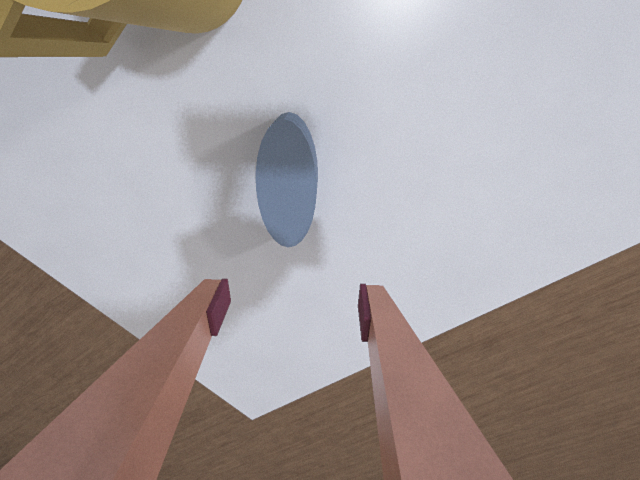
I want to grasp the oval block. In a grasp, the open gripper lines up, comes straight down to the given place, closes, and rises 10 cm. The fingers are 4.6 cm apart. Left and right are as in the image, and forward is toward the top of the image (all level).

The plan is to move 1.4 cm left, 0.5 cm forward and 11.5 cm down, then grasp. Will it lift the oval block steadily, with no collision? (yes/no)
yes

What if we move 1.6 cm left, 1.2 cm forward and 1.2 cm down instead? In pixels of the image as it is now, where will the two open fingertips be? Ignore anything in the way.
(191, 242) and (315, 246)

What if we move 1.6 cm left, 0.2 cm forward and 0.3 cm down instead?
(186, 279) and (312, 284)
